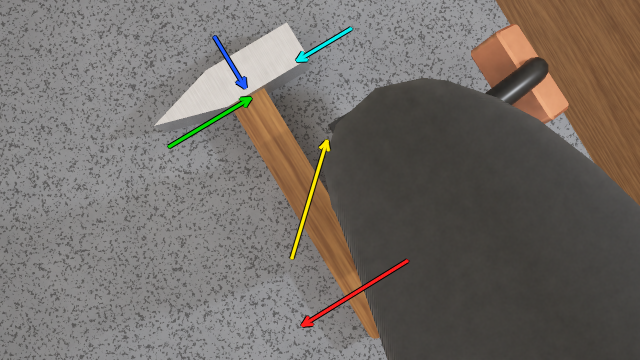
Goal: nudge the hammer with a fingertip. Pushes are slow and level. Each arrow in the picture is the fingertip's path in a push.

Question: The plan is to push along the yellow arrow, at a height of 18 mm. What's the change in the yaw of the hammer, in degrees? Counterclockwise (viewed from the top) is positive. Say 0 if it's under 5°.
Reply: 37
